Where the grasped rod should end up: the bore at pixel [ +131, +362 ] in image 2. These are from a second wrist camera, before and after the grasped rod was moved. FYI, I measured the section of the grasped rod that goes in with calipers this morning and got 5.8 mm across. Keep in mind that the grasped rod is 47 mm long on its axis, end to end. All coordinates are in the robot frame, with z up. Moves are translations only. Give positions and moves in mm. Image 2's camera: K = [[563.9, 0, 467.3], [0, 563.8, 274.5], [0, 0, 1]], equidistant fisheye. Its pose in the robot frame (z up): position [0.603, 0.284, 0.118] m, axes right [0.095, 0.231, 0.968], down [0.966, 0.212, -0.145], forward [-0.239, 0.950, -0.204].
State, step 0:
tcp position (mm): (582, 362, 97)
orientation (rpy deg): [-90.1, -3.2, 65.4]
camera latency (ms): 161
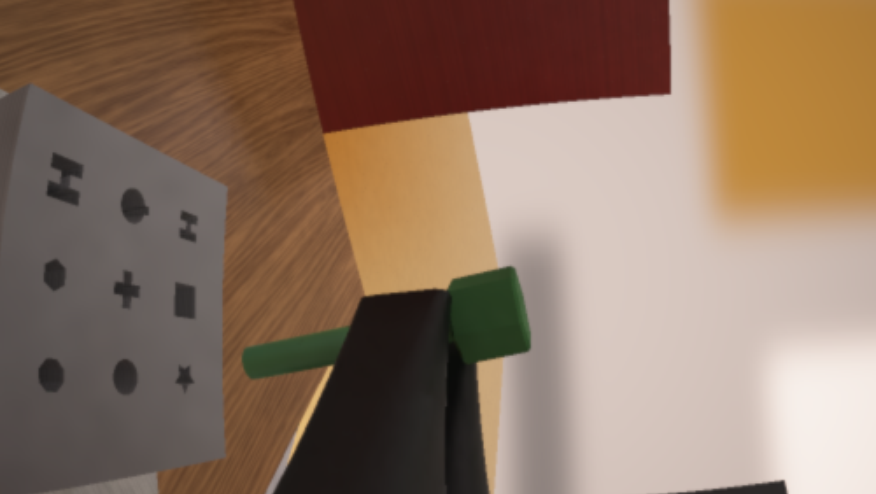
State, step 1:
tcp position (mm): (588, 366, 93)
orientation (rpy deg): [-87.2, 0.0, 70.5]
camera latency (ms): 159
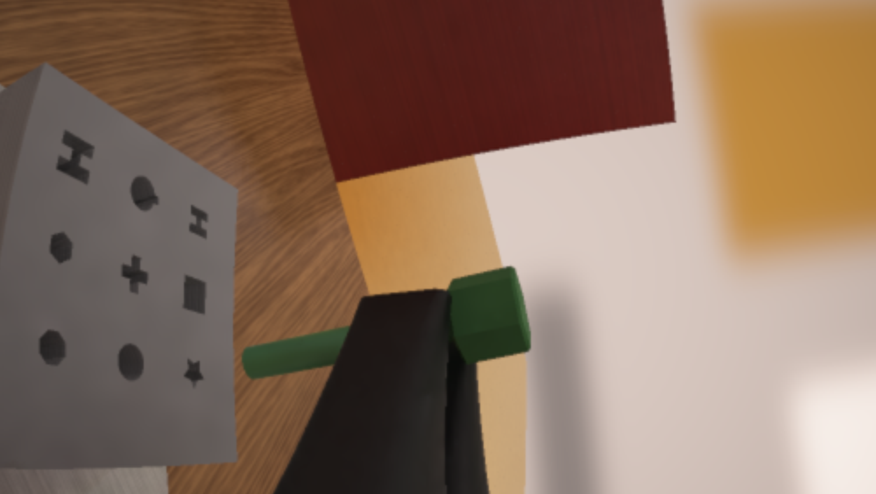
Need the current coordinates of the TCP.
(588, 366, 93)
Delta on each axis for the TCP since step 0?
(6, 4, -4)
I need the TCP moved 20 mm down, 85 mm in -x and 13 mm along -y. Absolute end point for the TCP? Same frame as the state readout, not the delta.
(503, 353, 73)
